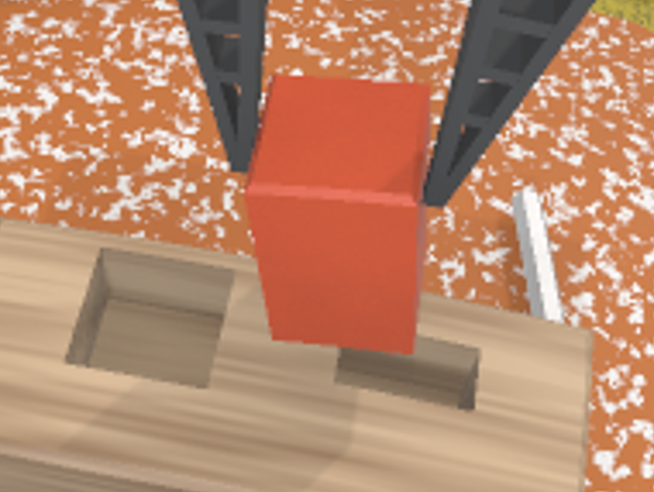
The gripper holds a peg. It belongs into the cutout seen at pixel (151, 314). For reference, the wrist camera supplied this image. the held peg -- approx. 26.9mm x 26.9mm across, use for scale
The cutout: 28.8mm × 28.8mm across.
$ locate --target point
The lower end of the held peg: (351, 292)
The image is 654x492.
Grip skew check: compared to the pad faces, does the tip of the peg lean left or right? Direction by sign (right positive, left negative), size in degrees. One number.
9

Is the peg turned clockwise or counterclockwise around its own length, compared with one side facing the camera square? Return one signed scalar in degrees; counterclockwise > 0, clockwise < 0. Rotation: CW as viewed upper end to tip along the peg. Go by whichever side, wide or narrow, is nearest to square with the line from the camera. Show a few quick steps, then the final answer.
Across its tip, its midline runs from (289, 286) to (414, 298)
Square to the camera, that would run from (289, 295) to (414, 289)
So it's rolled about 10° clockwise
Final answer: -10

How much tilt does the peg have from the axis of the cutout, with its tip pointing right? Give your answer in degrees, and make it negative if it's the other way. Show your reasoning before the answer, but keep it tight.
Tip at (351, 292)
30 mm back along its center line: (344, 194)
If it were straight, that would be at (372, 196)
The difference has a component of 27.4 px left
At about 5.85 px/mm, that's 27.4 / 5.85 = 4.7 mm
Its upper end leans asin(4.7 / 30) = 9° that way, so its tip points right
Final answer: 9

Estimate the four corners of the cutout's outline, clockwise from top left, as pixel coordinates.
(100, 246), (236, 269), (206, 389), (63, 363)

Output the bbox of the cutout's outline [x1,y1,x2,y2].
[63, 246, 236, 389]

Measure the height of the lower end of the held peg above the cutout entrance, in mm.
8.9 mm

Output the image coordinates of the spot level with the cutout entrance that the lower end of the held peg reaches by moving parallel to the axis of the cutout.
(346, 316)

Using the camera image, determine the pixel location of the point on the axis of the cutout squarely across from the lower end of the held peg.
(149, 290)
